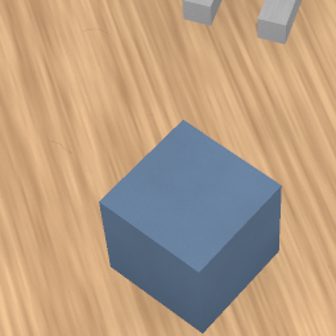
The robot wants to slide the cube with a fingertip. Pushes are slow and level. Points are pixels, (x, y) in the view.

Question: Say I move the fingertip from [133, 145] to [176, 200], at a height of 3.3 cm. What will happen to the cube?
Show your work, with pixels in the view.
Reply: In the view, it goes mostly down.
The center of mass is at [193, 227]. Projected to the push's height, it's at [192, 217].
The push's line passes through the center of mass.
Pushing down, through the center of mass, slides it with almost no turn.
Answer: It slides along with almost no turn.
